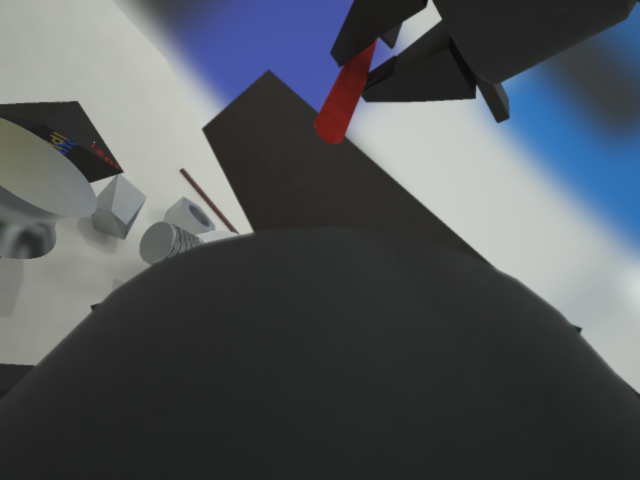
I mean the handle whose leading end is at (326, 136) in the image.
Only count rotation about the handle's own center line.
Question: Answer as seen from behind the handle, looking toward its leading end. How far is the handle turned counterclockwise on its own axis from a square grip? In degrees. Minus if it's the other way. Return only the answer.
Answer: -13

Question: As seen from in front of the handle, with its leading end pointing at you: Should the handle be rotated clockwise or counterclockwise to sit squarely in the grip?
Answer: clockwise

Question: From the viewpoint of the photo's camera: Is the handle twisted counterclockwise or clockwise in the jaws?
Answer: counterclockwise

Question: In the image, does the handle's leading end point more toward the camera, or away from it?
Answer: toward
